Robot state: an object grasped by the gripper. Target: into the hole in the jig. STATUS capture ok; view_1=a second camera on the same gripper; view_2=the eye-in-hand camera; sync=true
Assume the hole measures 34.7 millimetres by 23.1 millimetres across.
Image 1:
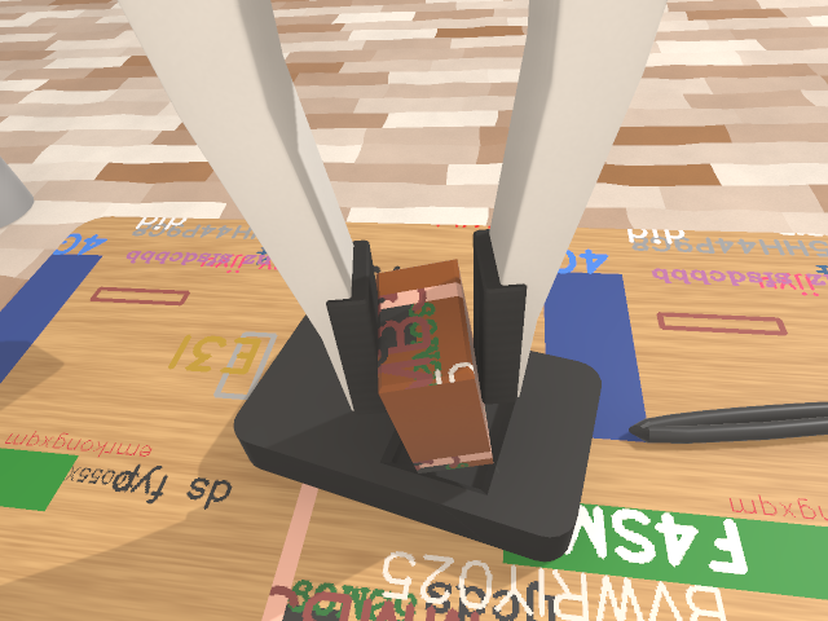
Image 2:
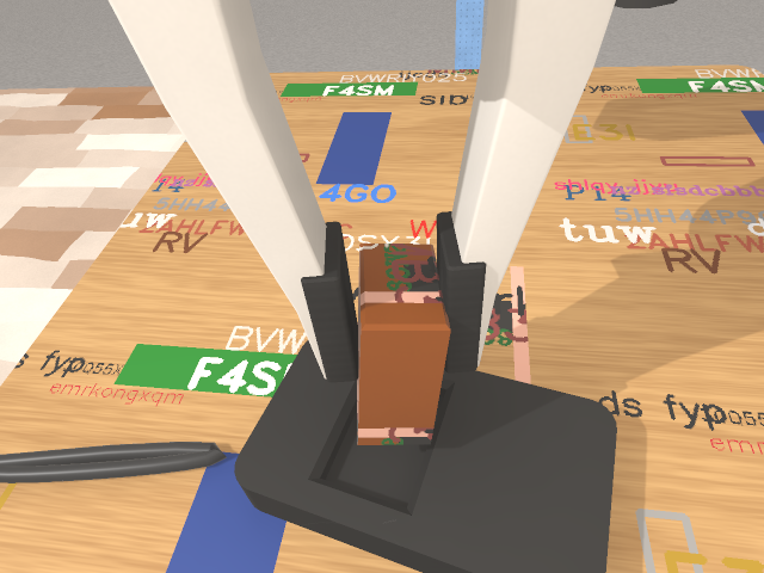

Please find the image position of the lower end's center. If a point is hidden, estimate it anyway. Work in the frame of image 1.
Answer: [449, 413]
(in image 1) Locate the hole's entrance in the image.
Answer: [456, 413]
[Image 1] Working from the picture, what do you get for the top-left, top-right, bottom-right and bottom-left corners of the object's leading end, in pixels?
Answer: [415, 371], [474, 362], [489, 461], [422, 470]
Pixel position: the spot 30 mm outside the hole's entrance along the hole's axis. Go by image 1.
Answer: [453, 335]
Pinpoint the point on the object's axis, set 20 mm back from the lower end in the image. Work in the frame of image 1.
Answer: [436, 371]
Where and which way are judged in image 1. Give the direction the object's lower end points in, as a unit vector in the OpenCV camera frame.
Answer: [0.20, 0.60, 0.77]
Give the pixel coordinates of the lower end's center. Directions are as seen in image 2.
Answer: [390, 398]
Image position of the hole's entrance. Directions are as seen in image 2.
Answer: [386, 427]
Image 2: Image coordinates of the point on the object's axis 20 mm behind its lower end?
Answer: [395, 344]
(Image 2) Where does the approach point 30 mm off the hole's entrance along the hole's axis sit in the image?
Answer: [376, 359]
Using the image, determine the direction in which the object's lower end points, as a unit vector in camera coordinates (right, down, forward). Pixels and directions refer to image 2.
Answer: [-0.04, 0.78, 0.63]
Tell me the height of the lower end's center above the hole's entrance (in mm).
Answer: 7
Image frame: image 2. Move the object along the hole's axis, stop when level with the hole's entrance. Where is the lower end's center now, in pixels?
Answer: [392, 412]
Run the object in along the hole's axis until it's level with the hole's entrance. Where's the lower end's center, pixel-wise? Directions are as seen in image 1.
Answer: [450, 428]
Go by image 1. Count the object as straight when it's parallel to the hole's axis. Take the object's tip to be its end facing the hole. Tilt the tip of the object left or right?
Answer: Left
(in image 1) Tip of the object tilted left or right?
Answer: Right
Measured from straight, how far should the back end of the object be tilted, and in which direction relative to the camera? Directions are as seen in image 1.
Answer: 7°, away from the camera
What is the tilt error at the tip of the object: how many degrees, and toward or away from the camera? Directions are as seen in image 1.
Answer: 7° away from the camera
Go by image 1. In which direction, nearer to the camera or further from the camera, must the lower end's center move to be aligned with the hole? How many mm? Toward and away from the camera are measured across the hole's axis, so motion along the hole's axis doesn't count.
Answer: 5 mm further
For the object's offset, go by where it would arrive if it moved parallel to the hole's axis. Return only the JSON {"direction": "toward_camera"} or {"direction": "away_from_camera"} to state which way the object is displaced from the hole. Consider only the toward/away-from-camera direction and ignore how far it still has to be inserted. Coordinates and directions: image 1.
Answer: {"direction": "toward_camera"}
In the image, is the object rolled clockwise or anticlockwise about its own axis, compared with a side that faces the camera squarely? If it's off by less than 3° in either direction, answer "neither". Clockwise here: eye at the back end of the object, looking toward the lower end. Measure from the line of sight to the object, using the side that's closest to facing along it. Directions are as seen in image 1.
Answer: Clockwise
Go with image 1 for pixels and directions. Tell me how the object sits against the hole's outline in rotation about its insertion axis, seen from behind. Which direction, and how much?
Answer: Counterclockwise, 23 degrees
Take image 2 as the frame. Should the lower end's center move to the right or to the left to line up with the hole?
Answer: Left
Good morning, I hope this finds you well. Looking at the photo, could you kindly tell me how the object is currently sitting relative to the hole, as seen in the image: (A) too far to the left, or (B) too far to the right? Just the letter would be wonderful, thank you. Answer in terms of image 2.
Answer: B
